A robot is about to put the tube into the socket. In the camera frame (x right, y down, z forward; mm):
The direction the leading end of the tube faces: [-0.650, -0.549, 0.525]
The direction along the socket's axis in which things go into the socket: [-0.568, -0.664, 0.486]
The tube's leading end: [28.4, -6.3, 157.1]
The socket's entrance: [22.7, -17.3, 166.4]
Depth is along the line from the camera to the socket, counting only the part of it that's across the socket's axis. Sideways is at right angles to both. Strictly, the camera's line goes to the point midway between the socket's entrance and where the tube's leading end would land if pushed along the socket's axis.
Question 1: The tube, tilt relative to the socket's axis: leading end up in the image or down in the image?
Down
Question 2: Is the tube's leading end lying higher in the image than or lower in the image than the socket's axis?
Lower
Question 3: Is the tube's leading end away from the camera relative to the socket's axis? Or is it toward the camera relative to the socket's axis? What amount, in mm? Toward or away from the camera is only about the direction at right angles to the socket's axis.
Toward, 3 mm
